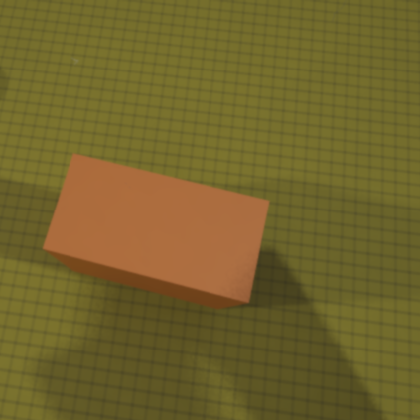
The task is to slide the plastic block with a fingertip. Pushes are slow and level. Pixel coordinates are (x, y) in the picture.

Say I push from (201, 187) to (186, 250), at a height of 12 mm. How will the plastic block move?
It slides, and turns clockwise by about 25° (seen from above).
